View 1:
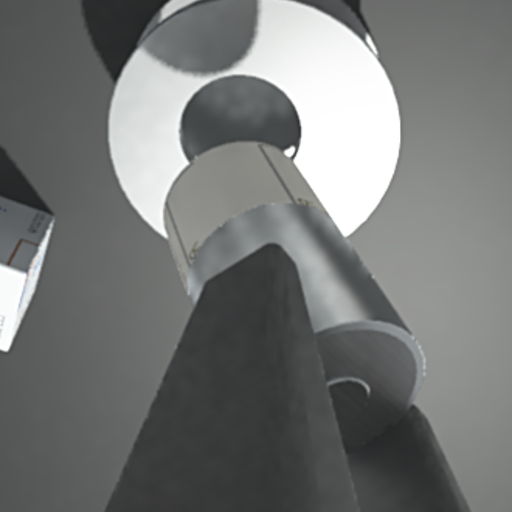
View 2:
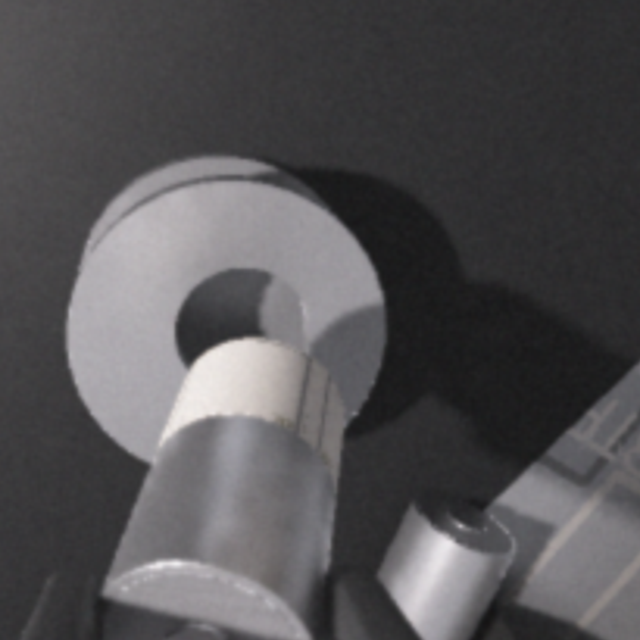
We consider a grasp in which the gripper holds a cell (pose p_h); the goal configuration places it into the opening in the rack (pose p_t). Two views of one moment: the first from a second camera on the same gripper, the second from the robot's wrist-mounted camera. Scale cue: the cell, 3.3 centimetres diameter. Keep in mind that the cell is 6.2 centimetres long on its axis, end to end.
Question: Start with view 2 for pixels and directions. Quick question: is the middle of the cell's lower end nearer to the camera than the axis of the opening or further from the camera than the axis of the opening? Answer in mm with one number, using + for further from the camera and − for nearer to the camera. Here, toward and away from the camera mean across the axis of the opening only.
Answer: 0.1
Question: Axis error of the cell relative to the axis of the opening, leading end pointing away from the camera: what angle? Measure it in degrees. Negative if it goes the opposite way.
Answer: -6
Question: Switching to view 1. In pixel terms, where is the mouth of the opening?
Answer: (240, 133)
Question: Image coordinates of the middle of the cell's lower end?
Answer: (235, 207)
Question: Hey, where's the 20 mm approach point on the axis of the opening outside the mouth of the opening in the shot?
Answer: (238, 163)
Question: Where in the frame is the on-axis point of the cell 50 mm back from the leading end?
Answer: (312, 356)
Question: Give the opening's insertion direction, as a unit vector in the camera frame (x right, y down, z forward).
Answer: [-0.03, -0.32, 0.95]
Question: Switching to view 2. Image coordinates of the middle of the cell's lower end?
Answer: (262, 408)
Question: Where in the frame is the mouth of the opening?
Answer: (241, 332)
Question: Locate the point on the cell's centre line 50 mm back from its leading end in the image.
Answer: (215, 593)
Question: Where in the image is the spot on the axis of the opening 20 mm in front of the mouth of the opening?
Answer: (250, 363)
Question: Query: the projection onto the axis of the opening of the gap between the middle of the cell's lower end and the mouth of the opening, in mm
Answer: 43.7 mm
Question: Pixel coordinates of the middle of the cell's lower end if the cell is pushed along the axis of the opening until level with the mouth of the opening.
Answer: (240, 333)
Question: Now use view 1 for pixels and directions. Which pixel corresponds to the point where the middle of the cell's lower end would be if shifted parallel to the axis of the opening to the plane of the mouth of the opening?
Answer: (241, 133)
